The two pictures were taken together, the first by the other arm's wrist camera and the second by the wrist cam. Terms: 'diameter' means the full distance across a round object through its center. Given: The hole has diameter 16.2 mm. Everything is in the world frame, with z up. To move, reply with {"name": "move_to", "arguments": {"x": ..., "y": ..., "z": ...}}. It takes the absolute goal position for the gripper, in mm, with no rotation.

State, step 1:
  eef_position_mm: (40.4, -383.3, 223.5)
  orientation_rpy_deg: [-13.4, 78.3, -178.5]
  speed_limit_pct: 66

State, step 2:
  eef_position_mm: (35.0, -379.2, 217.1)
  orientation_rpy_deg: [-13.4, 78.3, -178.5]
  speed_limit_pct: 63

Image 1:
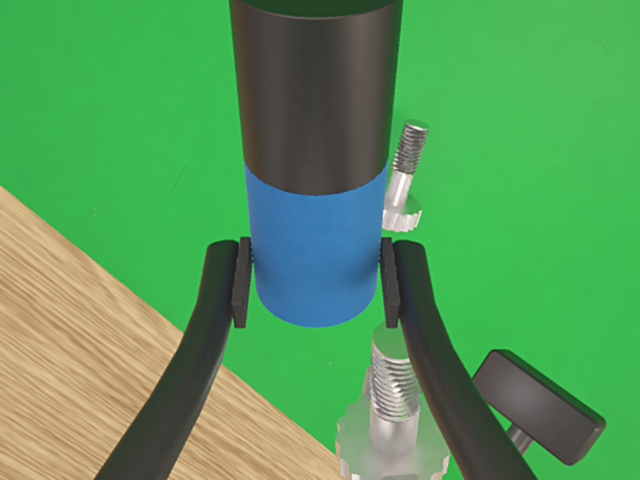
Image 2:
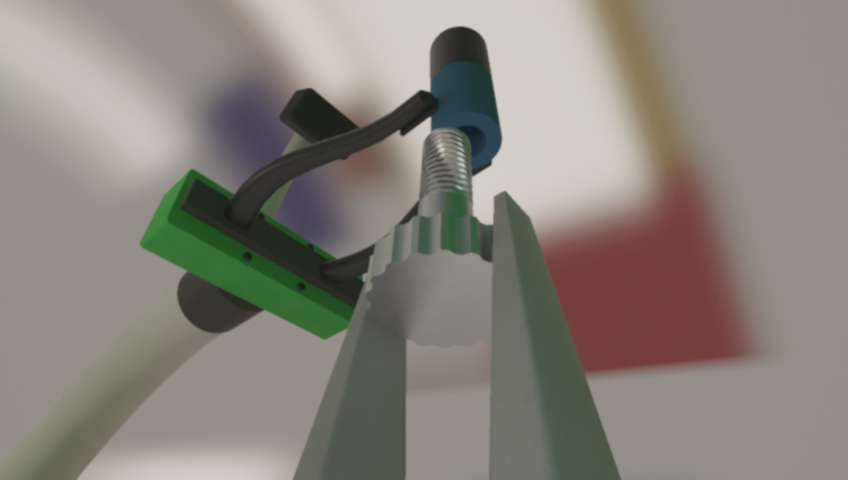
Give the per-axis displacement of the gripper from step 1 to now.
(-5.4, 4.1, -6.4)
